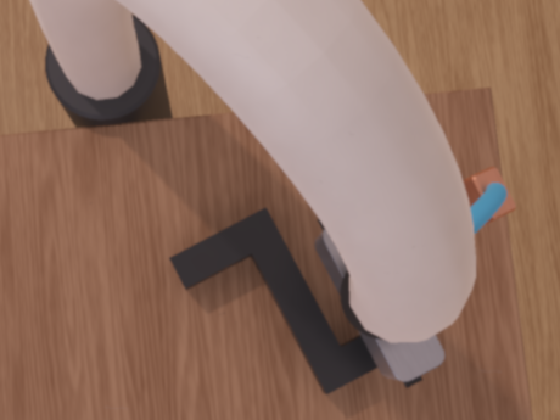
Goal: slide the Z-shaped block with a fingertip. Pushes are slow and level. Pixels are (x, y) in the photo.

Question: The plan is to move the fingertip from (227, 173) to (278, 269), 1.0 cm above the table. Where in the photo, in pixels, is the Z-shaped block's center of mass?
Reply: (294, 300)

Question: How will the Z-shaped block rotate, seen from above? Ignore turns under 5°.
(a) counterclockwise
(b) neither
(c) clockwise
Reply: b
